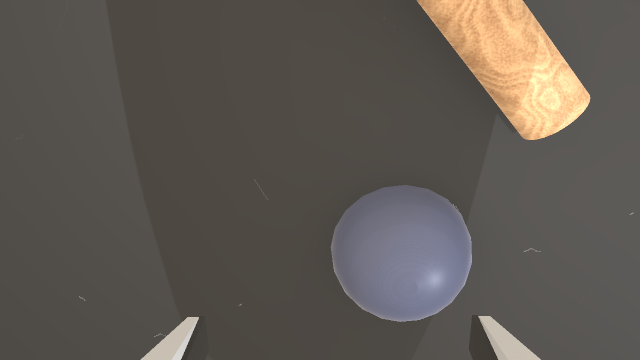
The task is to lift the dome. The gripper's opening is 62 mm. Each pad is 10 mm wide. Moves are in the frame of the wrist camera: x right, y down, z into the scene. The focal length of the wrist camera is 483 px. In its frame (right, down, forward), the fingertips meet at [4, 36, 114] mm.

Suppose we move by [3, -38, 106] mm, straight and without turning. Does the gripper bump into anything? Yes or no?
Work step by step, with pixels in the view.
Path of the gripper's tip: [337, 332] to [335, 174]
Height above the table: 87 mm to -25 mm
After 68 mm, a finger hits the dome at [421, 224].
Answer: Yes
